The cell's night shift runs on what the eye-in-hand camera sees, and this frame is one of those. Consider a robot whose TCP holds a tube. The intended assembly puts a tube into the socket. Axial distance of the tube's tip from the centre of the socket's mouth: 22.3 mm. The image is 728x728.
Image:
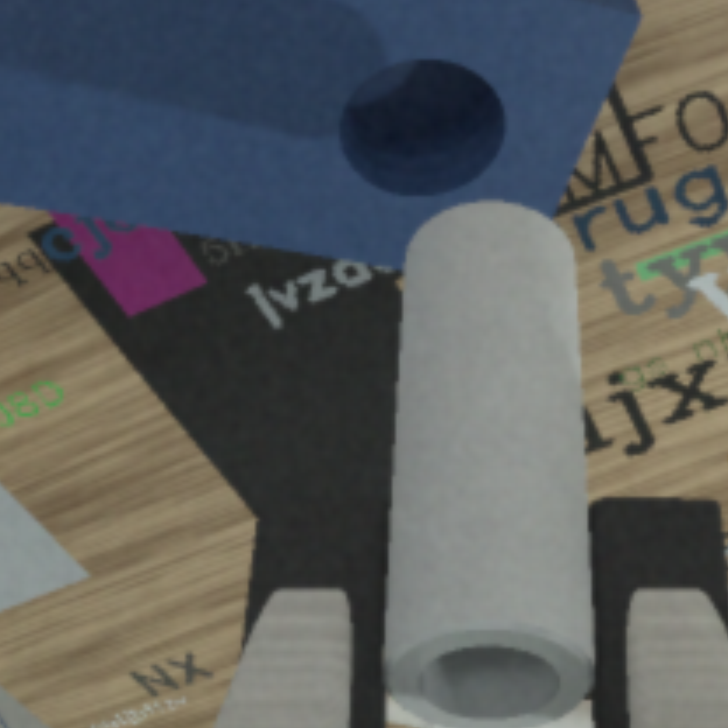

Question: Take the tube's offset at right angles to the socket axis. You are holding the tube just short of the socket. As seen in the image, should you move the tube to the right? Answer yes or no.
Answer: No
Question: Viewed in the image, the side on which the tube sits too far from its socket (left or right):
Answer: Right
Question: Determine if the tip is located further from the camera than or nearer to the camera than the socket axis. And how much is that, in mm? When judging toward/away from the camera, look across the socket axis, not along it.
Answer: Further, 1.7 mm
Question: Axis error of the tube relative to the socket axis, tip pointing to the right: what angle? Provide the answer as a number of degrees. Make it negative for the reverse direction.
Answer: +6.8
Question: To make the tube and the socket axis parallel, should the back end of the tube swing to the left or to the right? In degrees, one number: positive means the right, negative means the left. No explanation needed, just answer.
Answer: +6.8
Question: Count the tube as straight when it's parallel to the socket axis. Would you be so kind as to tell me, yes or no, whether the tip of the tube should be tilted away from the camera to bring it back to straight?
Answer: Yes
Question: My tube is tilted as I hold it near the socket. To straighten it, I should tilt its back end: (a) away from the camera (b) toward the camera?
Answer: b
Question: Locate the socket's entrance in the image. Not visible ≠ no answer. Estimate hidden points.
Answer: [422, 129]
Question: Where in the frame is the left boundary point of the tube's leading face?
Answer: [406, 272]
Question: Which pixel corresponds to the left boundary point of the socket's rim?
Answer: [340, 143]
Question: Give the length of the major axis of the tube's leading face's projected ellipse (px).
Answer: 170 px
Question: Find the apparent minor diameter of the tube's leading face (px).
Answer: 123 px
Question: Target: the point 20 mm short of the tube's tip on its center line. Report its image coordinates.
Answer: [489, 423]
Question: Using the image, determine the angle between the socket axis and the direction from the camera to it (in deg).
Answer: 33.7°
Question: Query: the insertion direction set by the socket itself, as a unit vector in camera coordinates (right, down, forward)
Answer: [-0.11, -0.76, 0.64]
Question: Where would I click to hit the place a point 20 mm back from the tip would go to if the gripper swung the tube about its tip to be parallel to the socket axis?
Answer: [515, 411]
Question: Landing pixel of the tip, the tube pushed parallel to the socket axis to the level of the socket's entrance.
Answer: [467, 136]
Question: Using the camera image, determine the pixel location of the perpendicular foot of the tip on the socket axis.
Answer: [440, 259]
